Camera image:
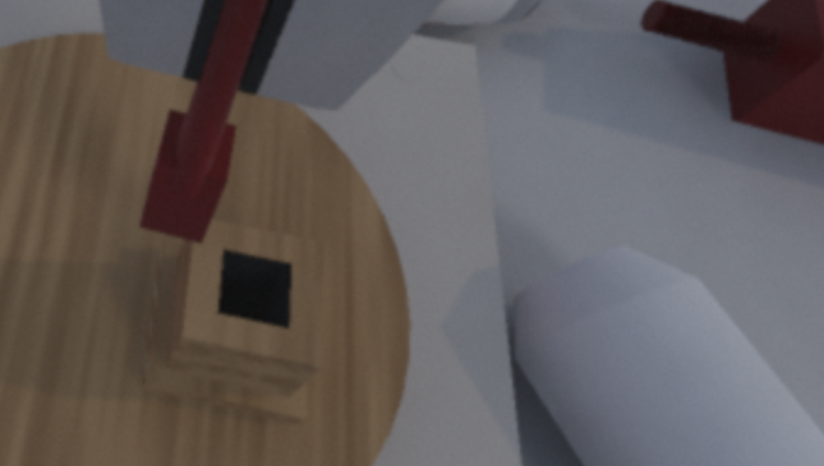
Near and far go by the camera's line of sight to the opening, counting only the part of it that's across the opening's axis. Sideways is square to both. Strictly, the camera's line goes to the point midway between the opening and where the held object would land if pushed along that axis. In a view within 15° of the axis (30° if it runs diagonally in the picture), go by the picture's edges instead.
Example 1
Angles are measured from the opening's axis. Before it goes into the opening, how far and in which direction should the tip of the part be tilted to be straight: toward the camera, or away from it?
3° away from the camera

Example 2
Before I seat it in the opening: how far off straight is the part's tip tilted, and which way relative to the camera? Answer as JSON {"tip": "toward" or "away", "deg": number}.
{"tip": "toward", "deg": 3}

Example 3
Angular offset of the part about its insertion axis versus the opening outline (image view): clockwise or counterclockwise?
clockwise

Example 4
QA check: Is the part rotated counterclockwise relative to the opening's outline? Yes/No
No

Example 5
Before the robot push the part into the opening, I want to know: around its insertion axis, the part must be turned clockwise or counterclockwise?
Counterclockwise

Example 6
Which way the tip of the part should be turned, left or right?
It should be turned to the left.

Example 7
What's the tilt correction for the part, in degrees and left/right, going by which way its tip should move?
2° left

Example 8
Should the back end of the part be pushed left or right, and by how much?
Right, 2°

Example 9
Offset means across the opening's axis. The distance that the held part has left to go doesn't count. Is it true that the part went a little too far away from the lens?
Yes

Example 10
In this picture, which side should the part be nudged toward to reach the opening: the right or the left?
It should be nudged toward the right.

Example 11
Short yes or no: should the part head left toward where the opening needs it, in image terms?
No
